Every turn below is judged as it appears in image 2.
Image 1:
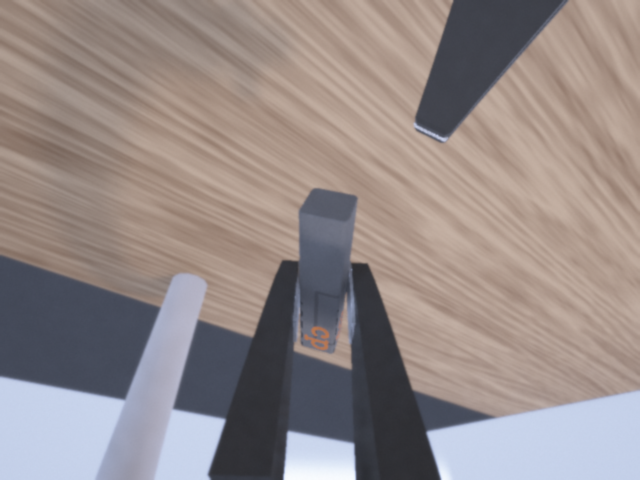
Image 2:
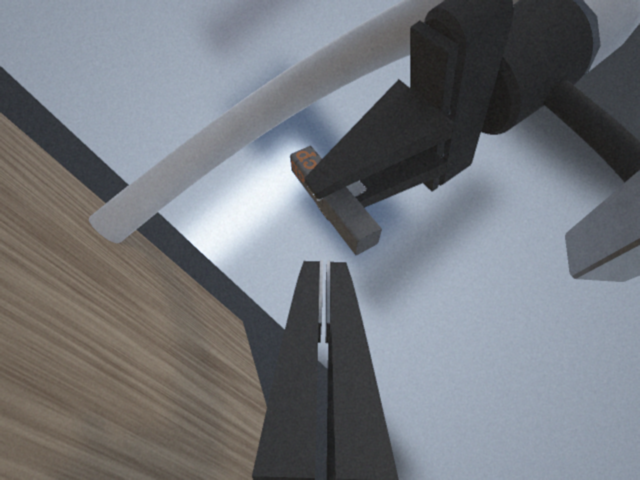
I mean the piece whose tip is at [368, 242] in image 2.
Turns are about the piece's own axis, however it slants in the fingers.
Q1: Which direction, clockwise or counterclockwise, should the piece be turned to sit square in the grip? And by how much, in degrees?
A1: Counterclockwise, 16°
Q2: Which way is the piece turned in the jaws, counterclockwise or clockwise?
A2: Clockwise
